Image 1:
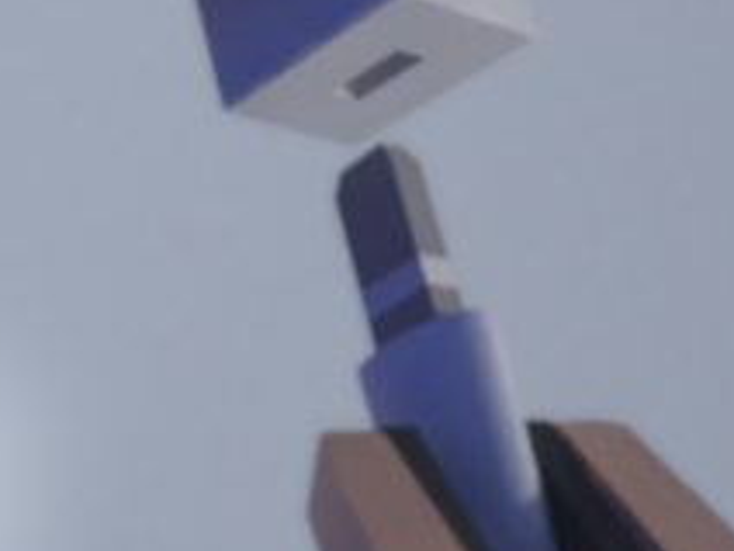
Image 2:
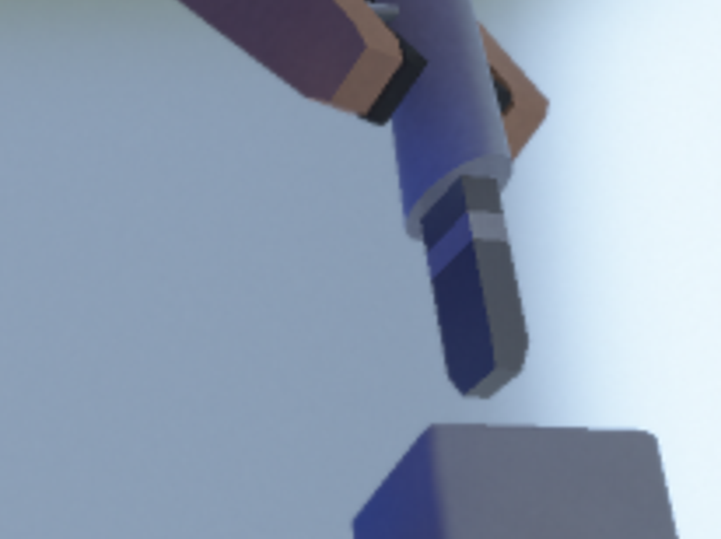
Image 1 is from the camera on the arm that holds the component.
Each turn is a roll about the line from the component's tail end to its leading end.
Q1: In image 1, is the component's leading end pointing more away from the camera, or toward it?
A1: Away
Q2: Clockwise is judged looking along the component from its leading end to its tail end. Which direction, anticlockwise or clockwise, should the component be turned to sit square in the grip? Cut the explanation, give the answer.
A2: Clockwise
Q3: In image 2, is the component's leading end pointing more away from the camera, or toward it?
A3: Toward
